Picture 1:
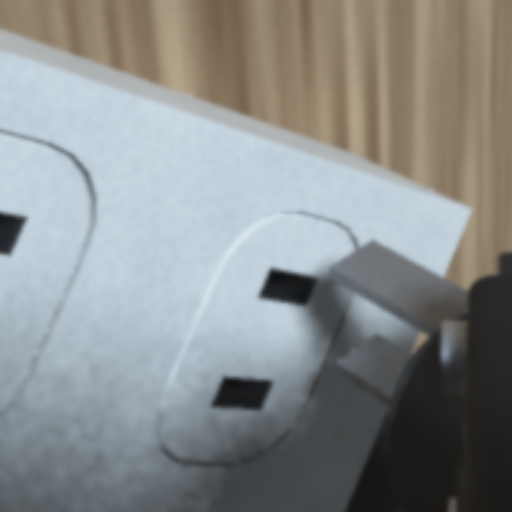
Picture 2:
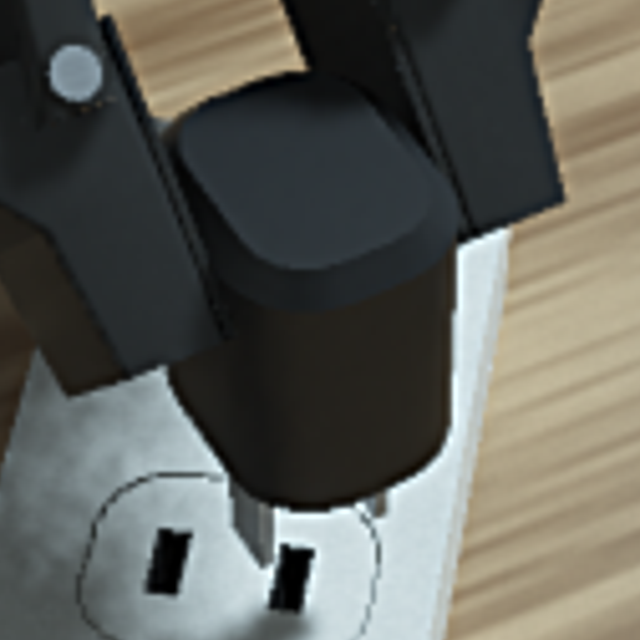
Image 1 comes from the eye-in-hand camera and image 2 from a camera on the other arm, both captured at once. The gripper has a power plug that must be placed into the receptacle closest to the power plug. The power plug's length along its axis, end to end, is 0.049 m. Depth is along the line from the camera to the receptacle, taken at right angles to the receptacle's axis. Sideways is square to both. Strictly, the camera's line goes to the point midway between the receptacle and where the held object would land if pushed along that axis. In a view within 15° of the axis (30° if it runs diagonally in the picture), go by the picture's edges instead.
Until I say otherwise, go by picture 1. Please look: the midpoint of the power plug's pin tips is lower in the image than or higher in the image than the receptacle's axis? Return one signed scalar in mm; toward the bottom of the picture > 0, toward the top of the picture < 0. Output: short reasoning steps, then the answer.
Tip at [352, 305], receptacle at [265, 340]
Gap along the axis ≈ 9.2 mm
Pushed straight in, it lands at [294, 272]
Its miss has a component of 73.2 px toward the top of the picture
Scale that way ≈ 9.24 px/mm
Offset = 73.2 / 9.24 = 7.9 mm
Final answer: -7.9
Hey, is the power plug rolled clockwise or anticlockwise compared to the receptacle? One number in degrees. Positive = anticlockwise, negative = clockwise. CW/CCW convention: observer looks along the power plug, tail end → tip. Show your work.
Across its tip, its midline runs from [330, 319] to [373, 291]
Matched to the receptacle, that would run from [334, 302] to [369, 308]
So it's rolled about 38° anticlockwise
Final answer: 38
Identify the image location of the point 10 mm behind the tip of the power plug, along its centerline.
[420, 345]
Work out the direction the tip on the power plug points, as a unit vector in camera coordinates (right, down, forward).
[-0.76, -0.30, 0.58]
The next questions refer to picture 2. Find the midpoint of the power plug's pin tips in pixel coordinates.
[309, 522]
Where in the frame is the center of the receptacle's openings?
[229, 570]
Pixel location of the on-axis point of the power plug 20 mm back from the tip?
[307, 388]
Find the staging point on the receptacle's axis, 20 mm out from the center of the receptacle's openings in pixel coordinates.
[225, 443]
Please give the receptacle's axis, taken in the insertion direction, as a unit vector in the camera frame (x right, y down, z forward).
[0.01, 0.55, 0.84]
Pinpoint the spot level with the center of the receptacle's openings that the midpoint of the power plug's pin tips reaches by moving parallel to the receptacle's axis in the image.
[309, 579]
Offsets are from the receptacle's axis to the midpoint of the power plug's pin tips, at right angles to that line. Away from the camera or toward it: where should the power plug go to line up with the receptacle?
Away from it
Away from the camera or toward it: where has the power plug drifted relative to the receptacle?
Toward it
